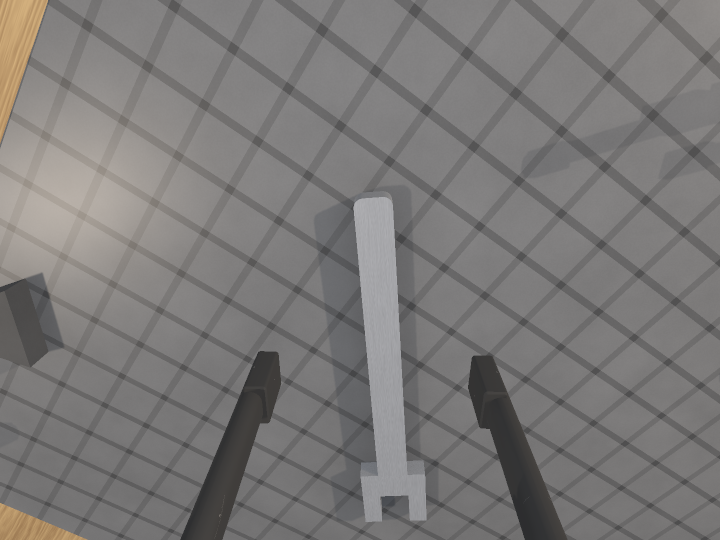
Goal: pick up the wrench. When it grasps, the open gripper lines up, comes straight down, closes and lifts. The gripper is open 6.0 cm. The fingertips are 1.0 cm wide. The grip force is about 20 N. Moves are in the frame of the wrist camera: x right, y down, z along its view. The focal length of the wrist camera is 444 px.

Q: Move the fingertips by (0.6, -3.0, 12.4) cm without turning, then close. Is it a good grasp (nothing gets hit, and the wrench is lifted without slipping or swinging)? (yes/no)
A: no
